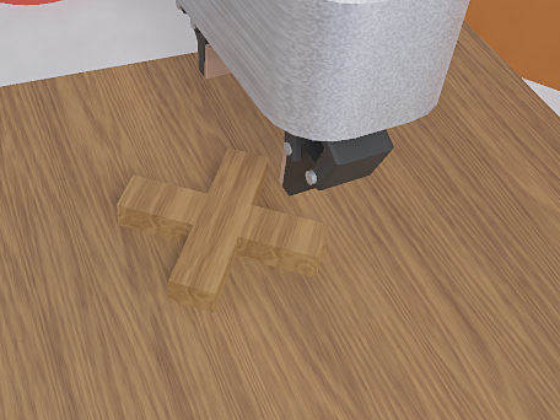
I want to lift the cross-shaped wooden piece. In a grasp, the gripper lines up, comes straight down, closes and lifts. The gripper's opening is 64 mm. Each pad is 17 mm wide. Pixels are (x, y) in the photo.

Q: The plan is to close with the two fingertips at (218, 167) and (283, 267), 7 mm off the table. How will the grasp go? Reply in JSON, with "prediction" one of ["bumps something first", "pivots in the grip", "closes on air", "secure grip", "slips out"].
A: {"prediction": "bumps something first"}
